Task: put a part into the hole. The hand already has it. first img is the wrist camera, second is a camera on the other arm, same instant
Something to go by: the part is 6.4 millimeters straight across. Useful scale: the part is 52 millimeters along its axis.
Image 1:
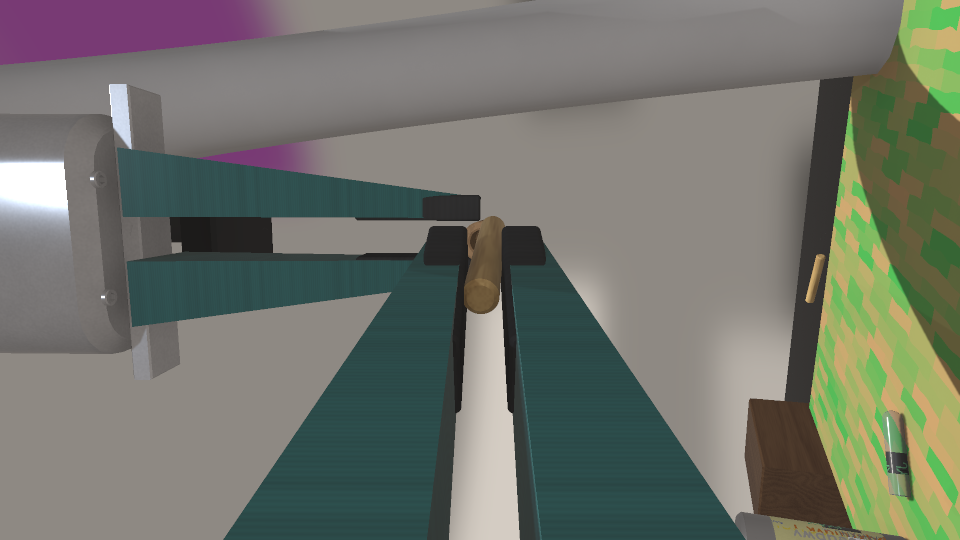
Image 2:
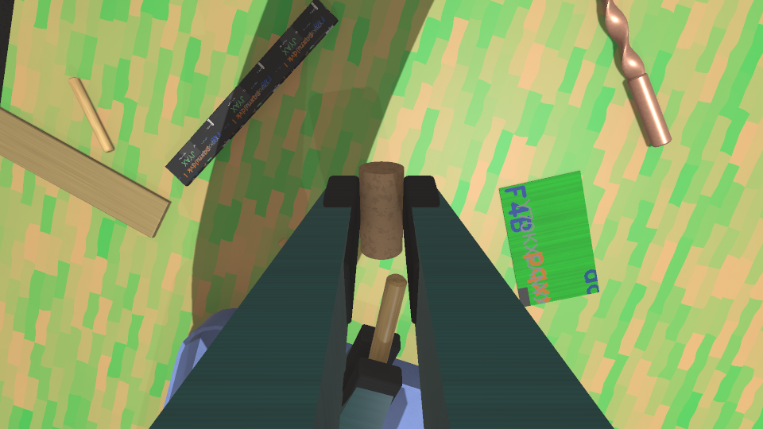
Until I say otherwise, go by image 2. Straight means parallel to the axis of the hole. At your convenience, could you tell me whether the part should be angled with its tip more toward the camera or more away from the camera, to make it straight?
Away
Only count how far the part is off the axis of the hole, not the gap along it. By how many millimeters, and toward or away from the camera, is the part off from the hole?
4.4 mm away from the camera.
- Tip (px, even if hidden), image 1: (493, 227)
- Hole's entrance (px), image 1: (481, 241)
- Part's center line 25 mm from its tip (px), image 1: (488, 253)
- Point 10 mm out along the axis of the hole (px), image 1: (477, 244)
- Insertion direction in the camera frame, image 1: [0.11, -0.13, 0.98]
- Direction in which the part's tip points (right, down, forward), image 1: [0.06, -0.31, 0.95]
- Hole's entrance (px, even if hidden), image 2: (381, 250)
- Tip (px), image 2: (397, 278)
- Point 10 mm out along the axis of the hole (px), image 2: (381, 280)
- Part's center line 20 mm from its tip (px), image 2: (385, 329)
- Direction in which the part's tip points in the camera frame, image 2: [0.18, -0.89, -0.43]
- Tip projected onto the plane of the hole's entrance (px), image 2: (397, 243)
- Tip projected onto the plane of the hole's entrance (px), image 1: (496, 225)
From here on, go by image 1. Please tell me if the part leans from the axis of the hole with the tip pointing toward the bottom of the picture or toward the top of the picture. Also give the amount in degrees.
10 degrees up
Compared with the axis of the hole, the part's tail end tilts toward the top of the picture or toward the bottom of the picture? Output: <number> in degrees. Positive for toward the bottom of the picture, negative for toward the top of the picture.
10
